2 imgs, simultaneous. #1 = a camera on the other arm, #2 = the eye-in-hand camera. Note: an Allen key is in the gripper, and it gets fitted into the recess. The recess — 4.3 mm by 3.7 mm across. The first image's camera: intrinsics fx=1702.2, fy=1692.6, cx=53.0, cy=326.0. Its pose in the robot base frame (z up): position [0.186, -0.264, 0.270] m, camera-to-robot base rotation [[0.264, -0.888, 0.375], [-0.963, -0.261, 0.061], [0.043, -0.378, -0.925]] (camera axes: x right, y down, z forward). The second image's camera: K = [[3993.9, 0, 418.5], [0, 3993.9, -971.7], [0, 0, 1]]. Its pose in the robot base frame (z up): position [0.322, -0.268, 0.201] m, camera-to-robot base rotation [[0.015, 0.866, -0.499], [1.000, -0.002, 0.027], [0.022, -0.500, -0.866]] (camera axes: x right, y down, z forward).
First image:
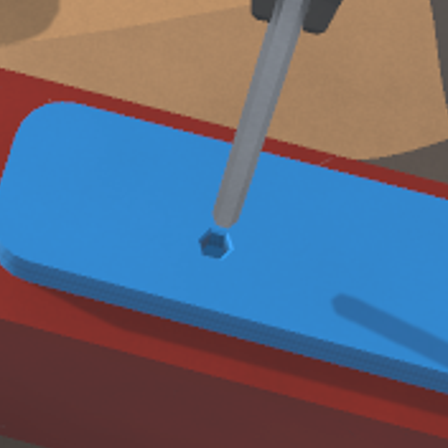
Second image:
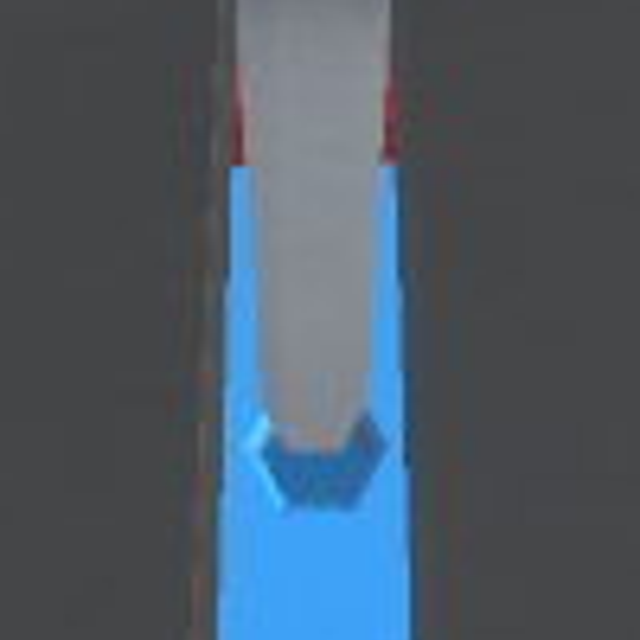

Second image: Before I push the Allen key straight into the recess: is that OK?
Yes. It's lined up and straight, so guide it straight in.
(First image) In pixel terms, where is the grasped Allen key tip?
[224, 217]
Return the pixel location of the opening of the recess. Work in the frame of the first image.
[215, 244]
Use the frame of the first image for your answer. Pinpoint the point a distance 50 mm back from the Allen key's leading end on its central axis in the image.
[286, 22]
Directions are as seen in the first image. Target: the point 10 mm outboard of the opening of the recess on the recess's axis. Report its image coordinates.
[225, 213]
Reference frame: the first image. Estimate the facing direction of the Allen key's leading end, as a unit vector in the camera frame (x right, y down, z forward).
[-0.04, 0.38, 0.93]
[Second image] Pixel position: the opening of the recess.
[316, 446]
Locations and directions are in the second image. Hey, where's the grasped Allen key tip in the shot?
[313, 403]
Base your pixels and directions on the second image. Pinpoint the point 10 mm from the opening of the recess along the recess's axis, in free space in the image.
[316, 390]
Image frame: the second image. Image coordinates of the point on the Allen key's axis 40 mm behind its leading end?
[313, 86]
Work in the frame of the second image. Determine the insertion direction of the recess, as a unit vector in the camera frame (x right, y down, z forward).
[-0.02, 0.50, 0.87]
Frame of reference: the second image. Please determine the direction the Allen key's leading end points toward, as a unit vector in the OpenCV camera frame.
[-0.02, 0.50, 0.86]
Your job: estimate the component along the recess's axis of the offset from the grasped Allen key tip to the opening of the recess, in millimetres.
8.6 mm
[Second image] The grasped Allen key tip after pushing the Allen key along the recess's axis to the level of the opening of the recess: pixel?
[314, 451]
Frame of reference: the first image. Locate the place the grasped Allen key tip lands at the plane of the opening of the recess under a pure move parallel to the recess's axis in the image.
[216, 243]
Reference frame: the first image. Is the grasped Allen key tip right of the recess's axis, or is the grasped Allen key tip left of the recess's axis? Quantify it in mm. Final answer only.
Right, 0.1 mm
